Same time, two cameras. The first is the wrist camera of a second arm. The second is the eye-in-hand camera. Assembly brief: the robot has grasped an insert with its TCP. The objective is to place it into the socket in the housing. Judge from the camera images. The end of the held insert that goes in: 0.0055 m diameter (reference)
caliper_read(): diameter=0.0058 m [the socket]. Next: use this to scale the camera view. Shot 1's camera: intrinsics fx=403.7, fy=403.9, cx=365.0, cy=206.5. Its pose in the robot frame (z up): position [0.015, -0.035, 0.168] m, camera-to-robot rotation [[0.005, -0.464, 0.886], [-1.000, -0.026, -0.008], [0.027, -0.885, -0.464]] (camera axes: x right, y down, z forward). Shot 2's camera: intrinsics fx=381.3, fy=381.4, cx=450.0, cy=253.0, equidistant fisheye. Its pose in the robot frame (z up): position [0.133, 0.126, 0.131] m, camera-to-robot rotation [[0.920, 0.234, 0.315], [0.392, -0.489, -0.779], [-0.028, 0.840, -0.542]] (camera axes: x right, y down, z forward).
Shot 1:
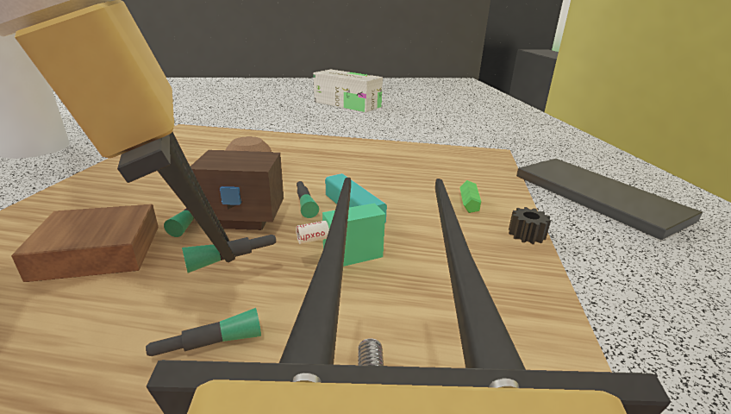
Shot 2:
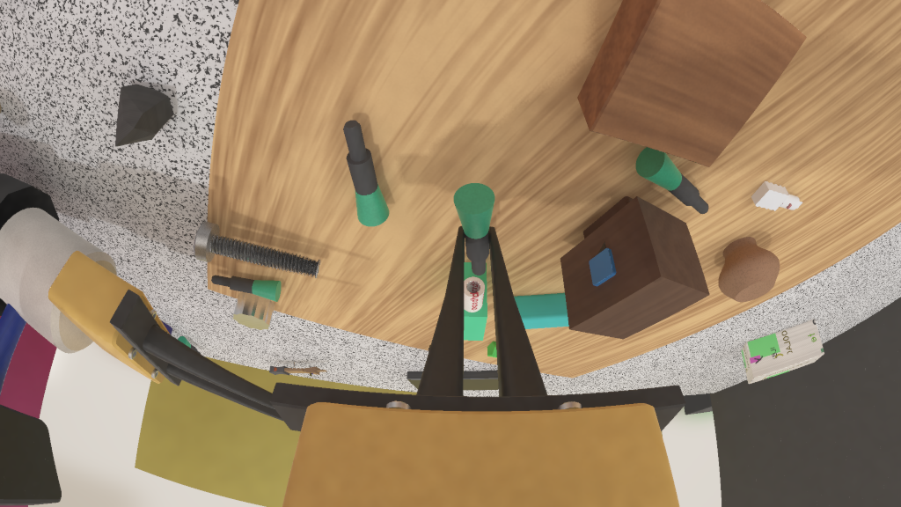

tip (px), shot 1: [275, 238]
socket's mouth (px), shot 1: [298, 234]
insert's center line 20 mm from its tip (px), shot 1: [236, 248]
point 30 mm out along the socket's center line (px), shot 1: [239, 246]
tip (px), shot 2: [478, 271]
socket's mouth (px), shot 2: [473, 286]
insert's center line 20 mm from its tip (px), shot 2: [477, 242]
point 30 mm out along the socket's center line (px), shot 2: [476, 247]
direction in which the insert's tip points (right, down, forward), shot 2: [0.09, 0.54, 0.83]
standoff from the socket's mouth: 11.8 mm
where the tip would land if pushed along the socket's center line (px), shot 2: [477, 285]
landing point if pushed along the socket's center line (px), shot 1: [297, 234]
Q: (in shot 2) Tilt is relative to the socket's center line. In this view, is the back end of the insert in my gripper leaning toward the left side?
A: Yes
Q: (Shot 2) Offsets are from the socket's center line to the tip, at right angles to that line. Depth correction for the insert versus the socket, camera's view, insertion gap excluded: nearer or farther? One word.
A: nearer
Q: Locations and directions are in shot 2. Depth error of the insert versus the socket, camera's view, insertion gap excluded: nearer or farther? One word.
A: farther
